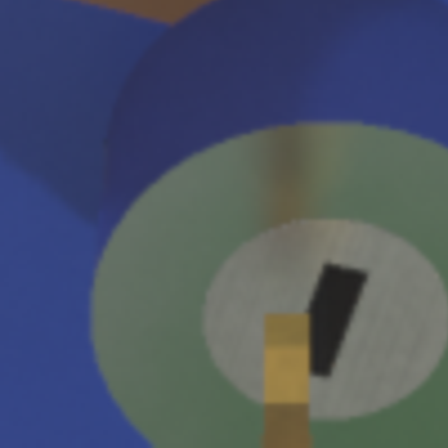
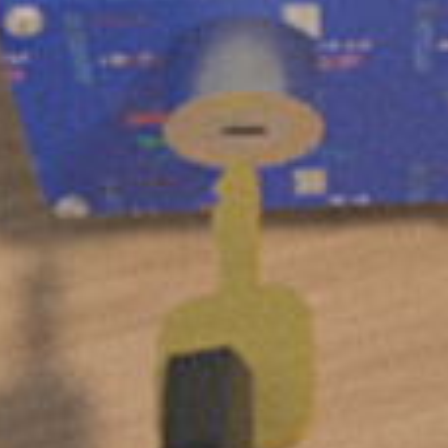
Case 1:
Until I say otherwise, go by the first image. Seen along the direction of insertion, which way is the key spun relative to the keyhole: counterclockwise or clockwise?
It's spun counterclockwise.

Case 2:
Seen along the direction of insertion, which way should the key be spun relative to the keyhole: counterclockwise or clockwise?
It should be spun clockwise.

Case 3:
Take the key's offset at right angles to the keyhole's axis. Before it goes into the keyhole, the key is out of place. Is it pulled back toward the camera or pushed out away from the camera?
Pulled back

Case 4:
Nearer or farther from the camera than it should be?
nearer

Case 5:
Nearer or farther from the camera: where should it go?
farther

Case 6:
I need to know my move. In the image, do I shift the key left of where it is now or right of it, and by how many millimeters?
Right of it, 2.1 mm
